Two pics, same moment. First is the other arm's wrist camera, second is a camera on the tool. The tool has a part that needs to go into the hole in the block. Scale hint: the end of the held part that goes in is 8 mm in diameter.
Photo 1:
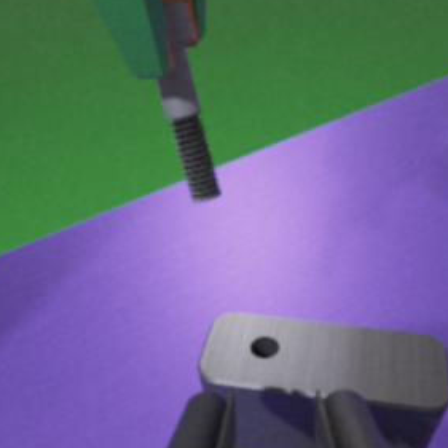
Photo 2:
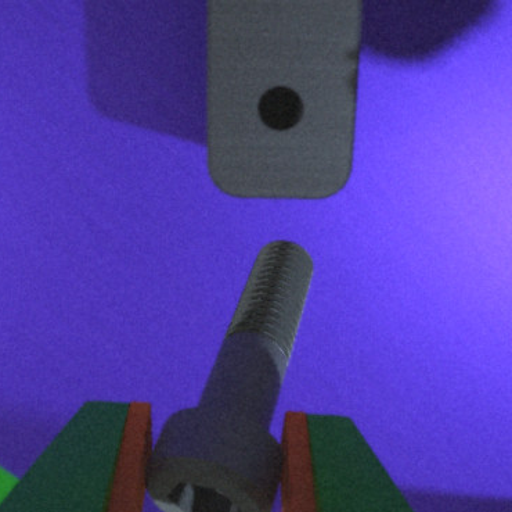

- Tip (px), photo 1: (206, 198)
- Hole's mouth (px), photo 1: (264, 347)
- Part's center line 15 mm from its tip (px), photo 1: (188, 130)
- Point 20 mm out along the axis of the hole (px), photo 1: (263, 300)
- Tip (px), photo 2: (285, 263)
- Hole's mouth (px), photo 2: (280, 108)
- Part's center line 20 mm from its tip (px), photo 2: (249, 370)
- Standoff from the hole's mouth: 49.4 mm
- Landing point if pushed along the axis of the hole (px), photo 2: (268, 171)
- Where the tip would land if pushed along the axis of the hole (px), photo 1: (224, 337)

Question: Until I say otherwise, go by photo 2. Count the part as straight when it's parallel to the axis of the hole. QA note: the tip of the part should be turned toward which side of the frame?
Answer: Left

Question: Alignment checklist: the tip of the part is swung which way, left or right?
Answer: right

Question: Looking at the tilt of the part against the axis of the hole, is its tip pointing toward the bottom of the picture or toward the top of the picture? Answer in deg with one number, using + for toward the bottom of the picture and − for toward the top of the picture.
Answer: -13

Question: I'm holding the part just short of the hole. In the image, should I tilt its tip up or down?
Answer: Down

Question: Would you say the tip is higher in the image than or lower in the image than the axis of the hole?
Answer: Lower

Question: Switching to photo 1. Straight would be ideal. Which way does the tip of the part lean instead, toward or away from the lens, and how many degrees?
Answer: Toward the lens, 18°

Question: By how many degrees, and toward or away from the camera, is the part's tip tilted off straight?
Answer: 18 degrees, toward the camera.
